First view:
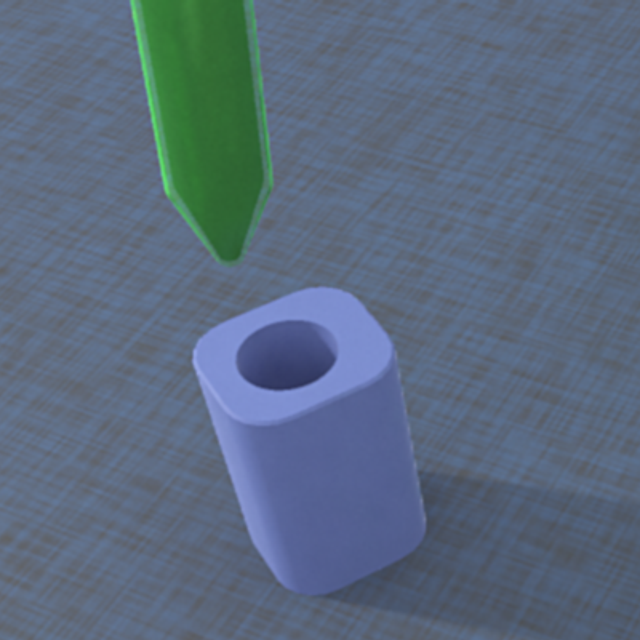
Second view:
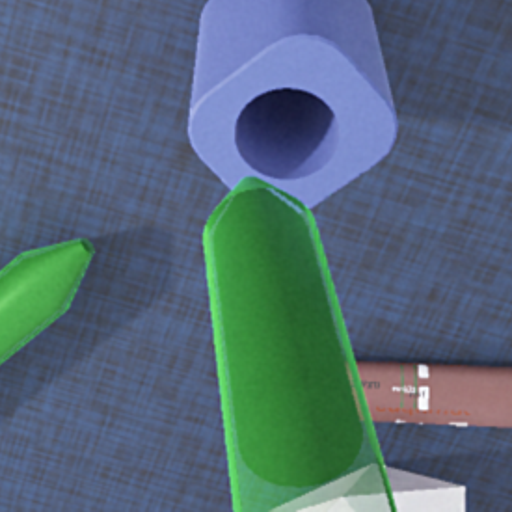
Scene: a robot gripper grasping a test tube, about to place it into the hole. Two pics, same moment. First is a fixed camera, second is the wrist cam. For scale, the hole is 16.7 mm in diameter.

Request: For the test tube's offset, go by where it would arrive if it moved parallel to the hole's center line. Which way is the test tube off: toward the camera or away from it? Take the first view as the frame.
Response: Away from the camera, 3 mm.
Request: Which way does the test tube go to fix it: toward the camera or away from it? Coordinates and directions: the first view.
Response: Toward the camera, 3 mm.
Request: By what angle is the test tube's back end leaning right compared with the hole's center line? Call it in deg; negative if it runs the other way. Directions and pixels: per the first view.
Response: +5.8
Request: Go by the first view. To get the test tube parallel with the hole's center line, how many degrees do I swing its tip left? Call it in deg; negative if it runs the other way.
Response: -5.8
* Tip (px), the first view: (230, 258)
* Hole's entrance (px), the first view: (287, 354)
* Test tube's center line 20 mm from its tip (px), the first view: (213, 146)
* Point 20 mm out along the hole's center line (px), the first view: (261, 256)
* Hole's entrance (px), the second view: (286, 134)
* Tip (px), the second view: (250, 187)
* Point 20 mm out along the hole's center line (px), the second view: (289, 200)
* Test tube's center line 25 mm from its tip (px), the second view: (270, 285)
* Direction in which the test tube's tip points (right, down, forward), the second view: [0.00, -0.40, 0.92]
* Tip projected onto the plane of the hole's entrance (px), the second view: (251, 128)
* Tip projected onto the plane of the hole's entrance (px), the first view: (255, 347)
